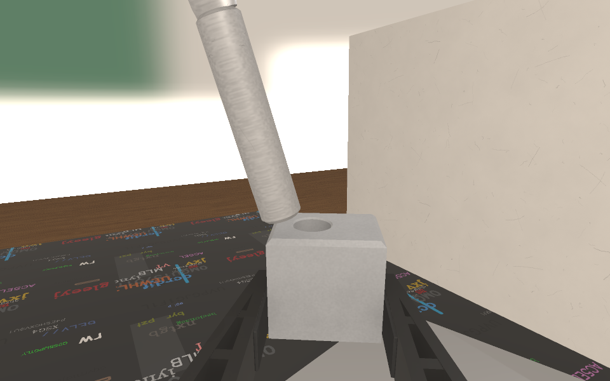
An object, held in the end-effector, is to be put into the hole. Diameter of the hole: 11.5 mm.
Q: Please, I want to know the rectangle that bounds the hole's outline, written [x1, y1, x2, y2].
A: [293, 217, 330, 231]
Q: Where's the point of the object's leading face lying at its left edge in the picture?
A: [266, 221]
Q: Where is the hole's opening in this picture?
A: [312, 224]
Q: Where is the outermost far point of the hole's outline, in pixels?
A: [311, 217]
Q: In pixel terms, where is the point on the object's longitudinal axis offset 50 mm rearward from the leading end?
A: [221, 27]
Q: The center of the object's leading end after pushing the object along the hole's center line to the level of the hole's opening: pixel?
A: [282, 237]
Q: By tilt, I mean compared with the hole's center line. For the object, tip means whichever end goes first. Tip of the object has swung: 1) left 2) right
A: 2
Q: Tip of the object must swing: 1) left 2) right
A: 1
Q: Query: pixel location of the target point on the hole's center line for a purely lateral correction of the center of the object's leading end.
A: [312, 205]
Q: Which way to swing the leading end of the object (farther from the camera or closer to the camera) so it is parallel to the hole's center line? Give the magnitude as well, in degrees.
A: Farther, 1°
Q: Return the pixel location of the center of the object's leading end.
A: [282, 216]
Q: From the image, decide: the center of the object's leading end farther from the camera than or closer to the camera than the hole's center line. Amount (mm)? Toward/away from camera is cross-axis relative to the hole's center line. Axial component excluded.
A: Closer, 10.2 mm
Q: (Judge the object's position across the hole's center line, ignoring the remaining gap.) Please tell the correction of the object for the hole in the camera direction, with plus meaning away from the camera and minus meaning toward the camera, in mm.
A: +10.2 mm
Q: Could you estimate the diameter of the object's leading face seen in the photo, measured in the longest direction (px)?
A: 33 px
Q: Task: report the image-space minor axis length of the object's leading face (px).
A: 10 px
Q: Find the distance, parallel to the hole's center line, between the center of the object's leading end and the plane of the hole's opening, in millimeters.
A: 6.0 mm
